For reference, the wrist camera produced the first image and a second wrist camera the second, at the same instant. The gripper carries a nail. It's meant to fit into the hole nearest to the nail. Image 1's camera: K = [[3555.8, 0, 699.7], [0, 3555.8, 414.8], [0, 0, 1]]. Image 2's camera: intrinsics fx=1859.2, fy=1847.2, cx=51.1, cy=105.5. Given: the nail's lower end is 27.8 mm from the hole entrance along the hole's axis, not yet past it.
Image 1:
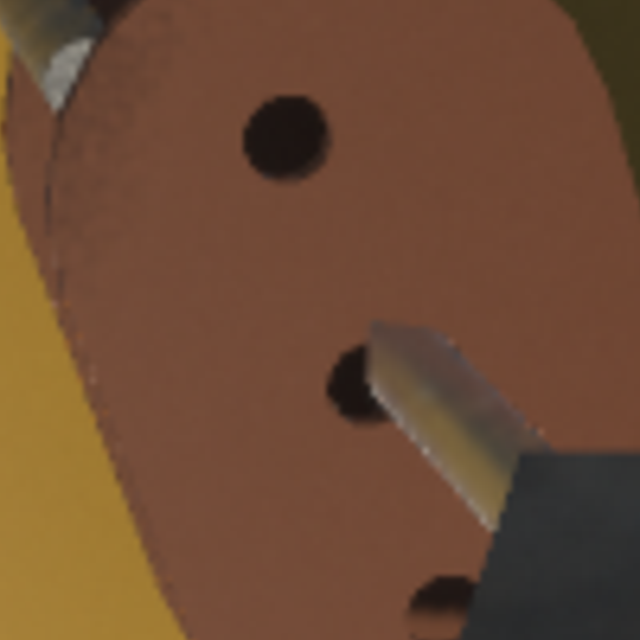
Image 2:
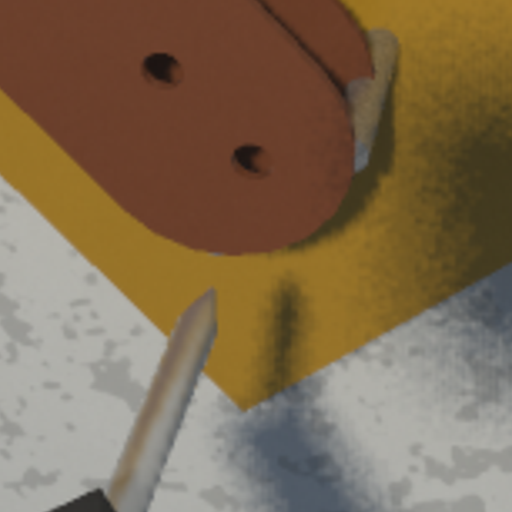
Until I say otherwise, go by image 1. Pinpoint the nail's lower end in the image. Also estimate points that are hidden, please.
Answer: [373, 327]
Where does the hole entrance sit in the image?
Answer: [287, 139]
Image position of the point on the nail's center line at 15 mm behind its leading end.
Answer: [468, 431]
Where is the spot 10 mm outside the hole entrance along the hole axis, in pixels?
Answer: [330, 190]
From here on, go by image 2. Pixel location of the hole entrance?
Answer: [252, 162]
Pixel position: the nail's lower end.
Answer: [212, 289]
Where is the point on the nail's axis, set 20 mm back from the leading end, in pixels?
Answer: [161, 414]
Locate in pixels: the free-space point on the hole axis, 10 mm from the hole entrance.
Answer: [234, 210]
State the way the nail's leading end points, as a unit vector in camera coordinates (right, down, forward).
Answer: [0.32, -0.54, 0.78]
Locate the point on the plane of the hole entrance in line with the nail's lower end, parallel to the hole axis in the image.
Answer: [263, 147]
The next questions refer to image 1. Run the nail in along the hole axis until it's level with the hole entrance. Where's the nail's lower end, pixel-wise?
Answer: [249, 167]
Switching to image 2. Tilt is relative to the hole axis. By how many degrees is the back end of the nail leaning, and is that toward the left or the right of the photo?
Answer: 1.5°, toward the left.
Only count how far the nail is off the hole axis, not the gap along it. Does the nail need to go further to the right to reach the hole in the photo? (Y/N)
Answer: N
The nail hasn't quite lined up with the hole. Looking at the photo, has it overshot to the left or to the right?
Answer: It has overshot to the right.
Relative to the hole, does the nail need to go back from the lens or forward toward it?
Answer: Back from the lens, 2.6 mm.
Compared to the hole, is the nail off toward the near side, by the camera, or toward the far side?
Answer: Toward the near side, 2.6 mm.
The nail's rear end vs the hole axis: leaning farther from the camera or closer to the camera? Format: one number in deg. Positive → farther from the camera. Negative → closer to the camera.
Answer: 1.6
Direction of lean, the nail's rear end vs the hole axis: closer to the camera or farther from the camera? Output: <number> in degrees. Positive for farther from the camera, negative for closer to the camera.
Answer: 1.6
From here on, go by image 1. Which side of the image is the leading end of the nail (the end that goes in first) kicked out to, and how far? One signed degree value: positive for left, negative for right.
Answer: 2.2°
